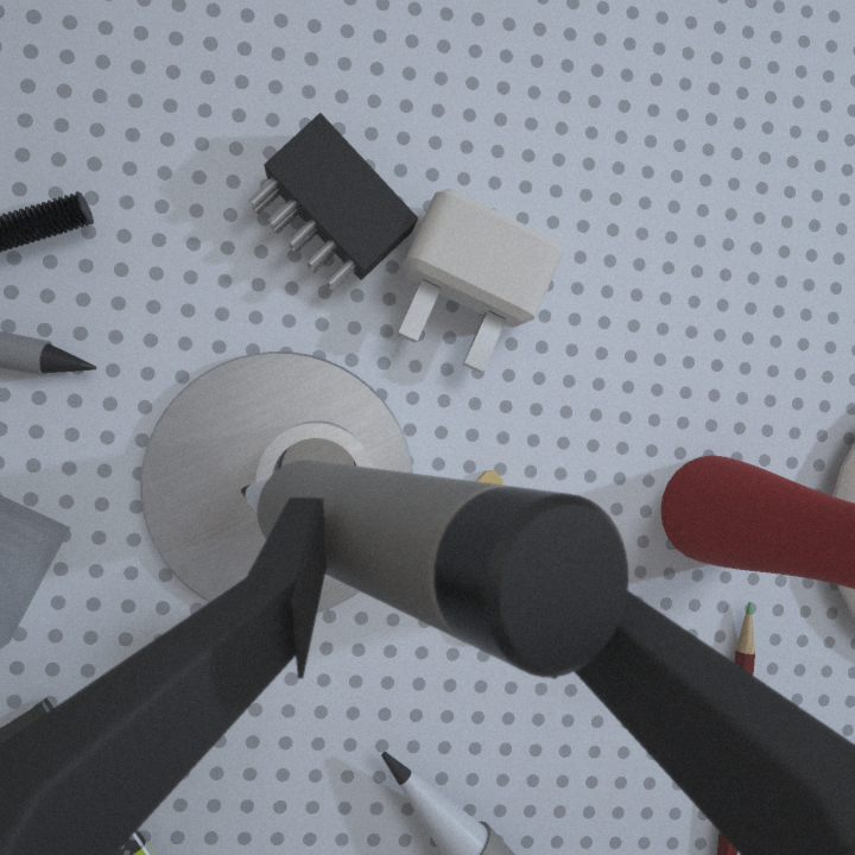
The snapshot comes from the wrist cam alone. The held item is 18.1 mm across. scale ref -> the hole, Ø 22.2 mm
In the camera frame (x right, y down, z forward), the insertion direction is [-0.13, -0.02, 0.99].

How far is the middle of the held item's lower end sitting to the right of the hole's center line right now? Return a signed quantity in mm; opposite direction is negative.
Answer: -16
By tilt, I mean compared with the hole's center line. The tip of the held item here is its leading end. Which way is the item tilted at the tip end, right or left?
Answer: Left
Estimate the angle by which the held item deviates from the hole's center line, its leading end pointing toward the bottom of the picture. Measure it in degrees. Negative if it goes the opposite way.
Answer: 1
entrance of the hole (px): (315, 481)
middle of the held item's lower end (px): (244, 490)
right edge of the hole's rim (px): (359, 481)
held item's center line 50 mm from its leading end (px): (323, 513)
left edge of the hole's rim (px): (271, 482)
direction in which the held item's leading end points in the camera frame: [-0.49, -0.01, 0.87]
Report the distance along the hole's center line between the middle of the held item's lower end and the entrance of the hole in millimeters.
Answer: Unclear from nearly end-on: roughly 5 to 25 mm. A look from the side would help.
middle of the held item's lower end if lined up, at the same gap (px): (314, 486)
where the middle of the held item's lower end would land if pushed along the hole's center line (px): (250, 485)
